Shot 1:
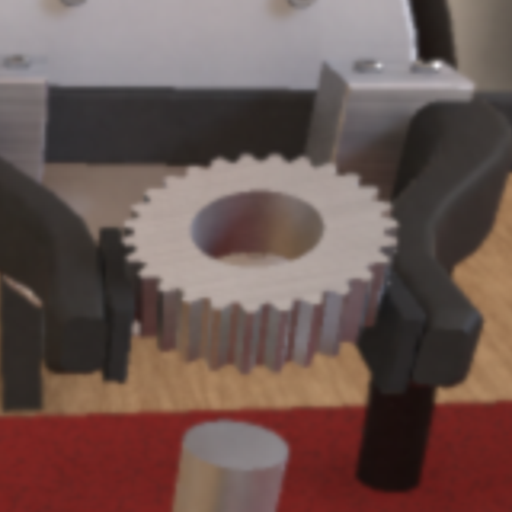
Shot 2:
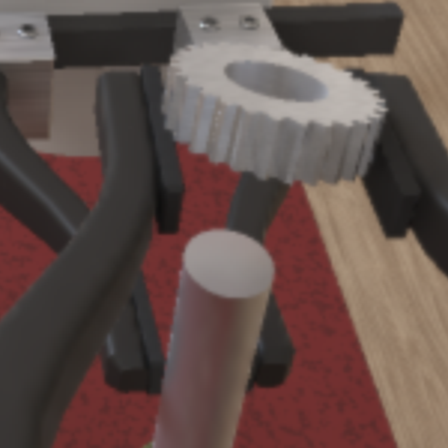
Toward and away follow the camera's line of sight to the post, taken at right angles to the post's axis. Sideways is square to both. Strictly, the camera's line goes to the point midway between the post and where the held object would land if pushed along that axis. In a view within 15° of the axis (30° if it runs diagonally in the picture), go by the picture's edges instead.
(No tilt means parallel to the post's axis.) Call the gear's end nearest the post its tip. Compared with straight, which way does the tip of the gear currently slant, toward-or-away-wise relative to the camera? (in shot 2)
Toward the camera

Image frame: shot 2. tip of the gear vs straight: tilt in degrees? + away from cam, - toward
-18°

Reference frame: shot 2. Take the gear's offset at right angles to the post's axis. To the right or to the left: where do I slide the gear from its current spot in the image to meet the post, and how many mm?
To the left, 1 mm

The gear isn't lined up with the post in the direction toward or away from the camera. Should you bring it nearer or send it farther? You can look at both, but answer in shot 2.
Nearer
